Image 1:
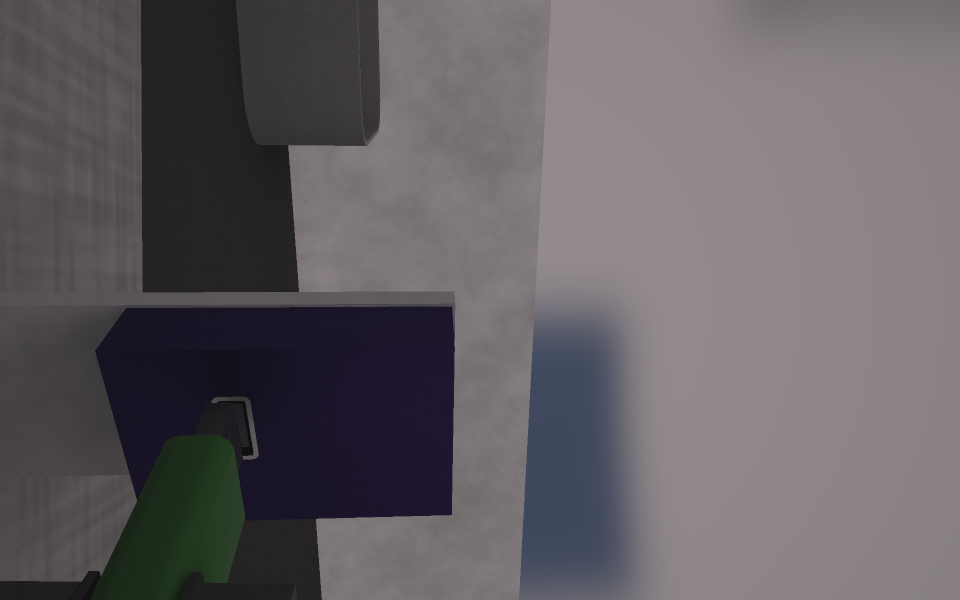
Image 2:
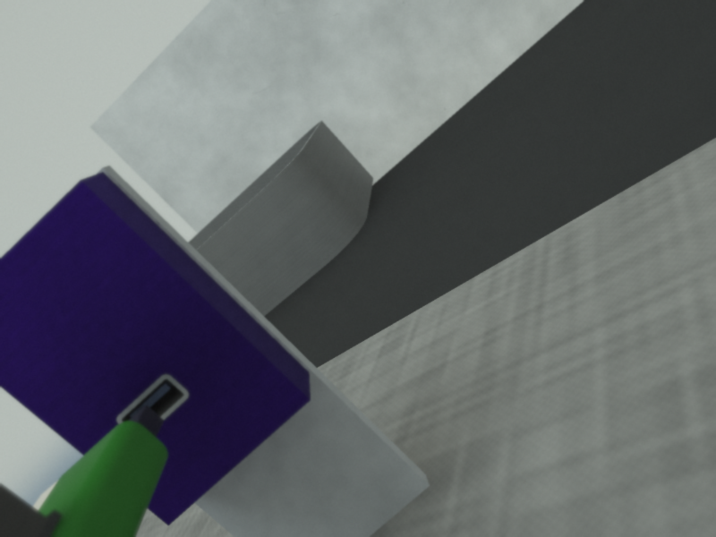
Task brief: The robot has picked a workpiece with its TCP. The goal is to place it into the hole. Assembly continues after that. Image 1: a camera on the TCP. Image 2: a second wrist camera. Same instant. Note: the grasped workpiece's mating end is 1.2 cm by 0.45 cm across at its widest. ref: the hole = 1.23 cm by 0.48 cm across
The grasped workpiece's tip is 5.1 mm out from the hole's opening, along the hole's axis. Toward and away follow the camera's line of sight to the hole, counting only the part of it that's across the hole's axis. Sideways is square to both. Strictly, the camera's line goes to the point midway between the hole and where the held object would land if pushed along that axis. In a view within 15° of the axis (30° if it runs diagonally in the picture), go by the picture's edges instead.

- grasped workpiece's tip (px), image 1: (225, 431)
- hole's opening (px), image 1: (235, 428)
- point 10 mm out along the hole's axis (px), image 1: (221, 468)
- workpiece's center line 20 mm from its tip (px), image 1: (191, 521)
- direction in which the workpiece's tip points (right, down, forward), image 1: [-0.08, -0.47, 0.88]
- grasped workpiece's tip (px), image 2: (132, 432)
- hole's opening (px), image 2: (152, 407)
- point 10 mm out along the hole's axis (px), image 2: (140, 432)
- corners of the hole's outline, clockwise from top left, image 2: (120, 419), (166, 377), (184, 394), (139, 436)
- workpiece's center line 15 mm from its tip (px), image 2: (108, 478)
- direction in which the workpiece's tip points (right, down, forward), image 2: [-0.06, -0.26, 0.96]
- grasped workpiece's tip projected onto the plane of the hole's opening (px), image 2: (139, 419)
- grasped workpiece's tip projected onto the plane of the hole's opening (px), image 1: (232, 412)
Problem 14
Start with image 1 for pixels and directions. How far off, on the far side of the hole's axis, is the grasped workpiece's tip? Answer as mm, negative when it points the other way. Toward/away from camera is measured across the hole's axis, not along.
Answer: -3
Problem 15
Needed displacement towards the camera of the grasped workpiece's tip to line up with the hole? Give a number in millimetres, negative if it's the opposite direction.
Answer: -3
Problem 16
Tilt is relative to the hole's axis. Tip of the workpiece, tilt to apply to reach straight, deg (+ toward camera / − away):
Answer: 2°
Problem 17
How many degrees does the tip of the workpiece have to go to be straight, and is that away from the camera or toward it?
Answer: 2°, toward the camera
